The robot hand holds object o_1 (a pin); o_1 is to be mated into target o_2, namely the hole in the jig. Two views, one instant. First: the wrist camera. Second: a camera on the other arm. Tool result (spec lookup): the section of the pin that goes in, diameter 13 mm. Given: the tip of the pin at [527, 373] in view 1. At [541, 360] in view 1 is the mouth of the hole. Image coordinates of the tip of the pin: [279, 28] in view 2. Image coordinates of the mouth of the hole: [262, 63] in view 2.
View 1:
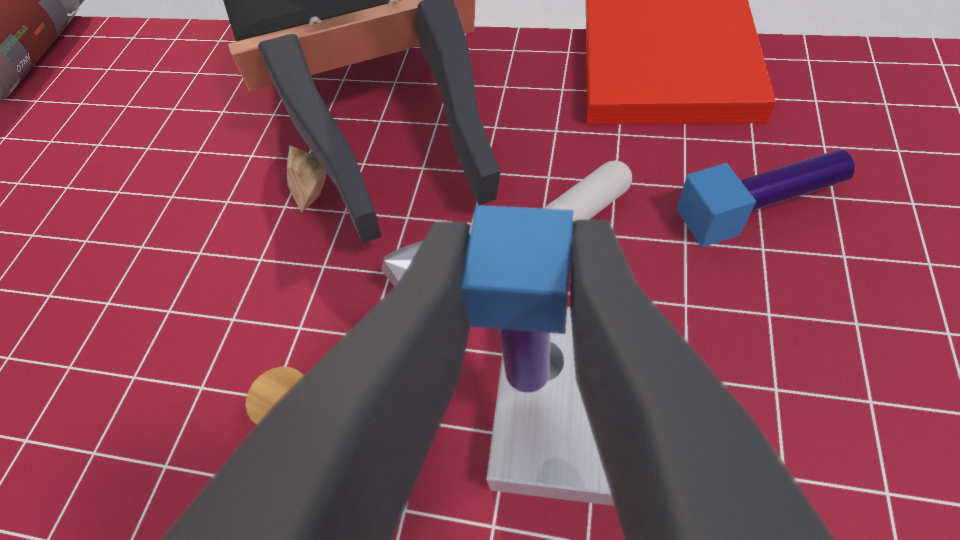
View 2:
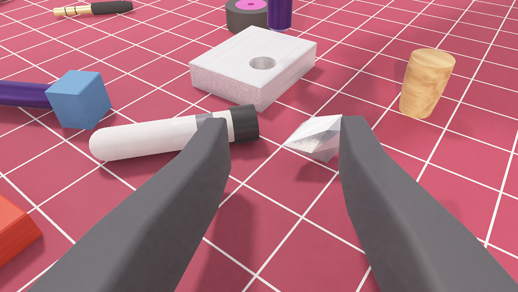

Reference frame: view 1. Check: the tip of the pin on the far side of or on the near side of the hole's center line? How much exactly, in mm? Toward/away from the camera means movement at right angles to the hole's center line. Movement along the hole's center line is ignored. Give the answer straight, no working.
11.2 mm to the near side

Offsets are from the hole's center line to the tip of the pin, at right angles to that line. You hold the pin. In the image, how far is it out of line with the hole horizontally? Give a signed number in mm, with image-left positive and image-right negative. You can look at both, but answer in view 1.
+4.3 mm

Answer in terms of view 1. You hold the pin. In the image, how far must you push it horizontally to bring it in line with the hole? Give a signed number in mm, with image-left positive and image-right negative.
-4.3 mm
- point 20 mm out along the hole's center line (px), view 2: [262, 27]
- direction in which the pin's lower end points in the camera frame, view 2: [0.01, 0.75, 0.66]
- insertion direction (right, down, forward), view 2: [0.01, 0.75, 0.66]
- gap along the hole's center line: 15.9 mm
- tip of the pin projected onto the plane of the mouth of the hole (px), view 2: [278, 55]
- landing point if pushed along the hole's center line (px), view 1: [529, 393]

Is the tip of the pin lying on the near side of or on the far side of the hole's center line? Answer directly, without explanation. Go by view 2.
far side

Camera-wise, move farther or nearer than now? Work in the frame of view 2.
Nearer
